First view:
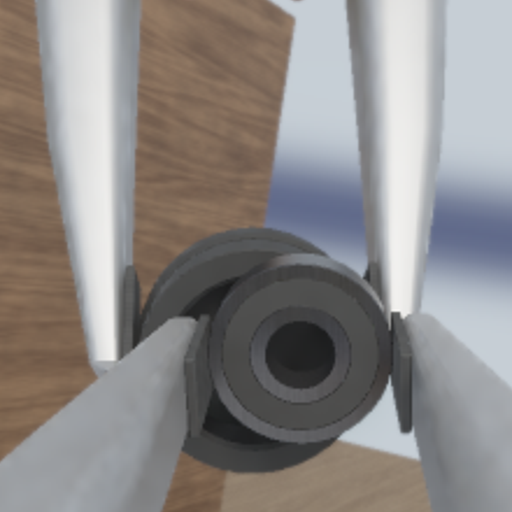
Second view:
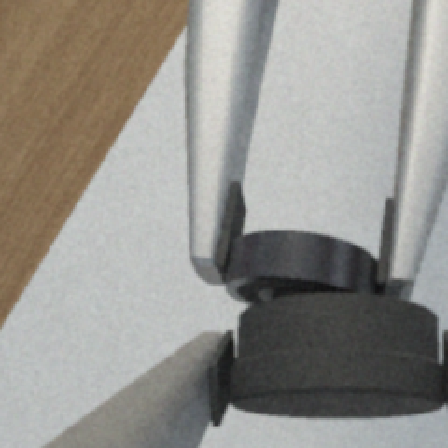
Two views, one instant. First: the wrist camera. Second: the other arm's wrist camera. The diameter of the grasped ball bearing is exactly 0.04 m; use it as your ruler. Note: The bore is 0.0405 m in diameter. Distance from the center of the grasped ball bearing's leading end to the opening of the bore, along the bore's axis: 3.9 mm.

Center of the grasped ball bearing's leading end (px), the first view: [301, 339]
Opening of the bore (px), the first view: [256, 364]
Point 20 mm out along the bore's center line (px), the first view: [259, 393]
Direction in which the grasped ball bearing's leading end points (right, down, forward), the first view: [0.00, -0.18, 0.98]
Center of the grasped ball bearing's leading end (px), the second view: [299, 299]
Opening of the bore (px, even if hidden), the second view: [338, 320]
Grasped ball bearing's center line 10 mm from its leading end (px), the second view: [304, 264]
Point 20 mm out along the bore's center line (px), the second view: [339, 251]
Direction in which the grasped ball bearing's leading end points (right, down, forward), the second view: [-0.11, 0.95, -0.28]
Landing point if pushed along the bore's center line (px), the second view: [299, 314]
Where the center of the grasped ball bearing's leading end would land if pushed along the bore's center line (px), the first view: [300, 335]

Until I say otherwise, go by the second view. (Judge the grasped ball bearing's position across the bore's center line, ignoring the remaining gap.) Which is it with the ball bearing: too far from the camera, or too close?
Too close to the camera, 6.2 mm.

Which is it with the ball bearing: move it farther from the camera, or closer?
Move it farther from the camera, 6.2 mm.

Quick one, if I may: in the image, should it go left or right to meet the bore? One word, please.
right

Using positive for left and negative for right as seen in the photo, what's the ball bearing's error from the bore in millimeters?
+10.6 mm

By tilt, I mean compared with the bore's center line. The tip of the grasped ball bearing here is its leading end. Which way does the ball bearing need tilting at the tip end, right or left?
Right

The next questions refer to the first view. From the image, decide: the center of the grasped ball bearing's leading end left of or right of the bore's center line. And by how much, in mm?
11.4 mm right

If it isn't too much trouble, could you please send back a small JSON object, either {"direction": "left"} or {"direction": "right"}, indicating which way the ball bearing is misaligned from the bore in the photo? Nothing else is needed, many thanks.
{"direction": "right"}
